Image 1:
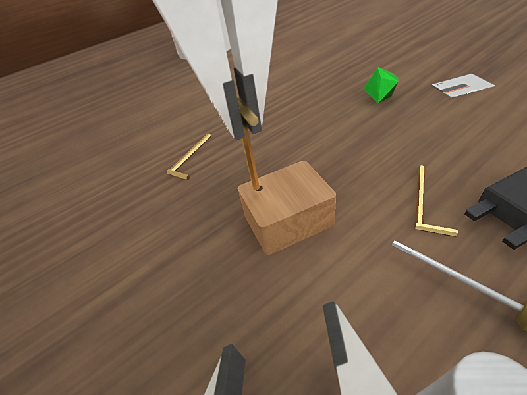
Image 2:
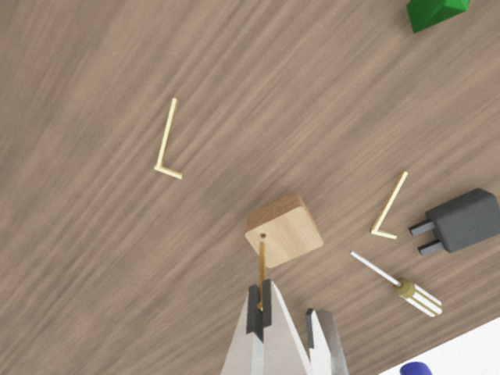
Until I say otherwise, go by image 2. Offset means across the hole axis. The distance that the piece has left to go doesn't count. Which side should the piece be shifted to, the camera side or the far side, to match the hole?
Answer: The camera side, 4.2 mm.
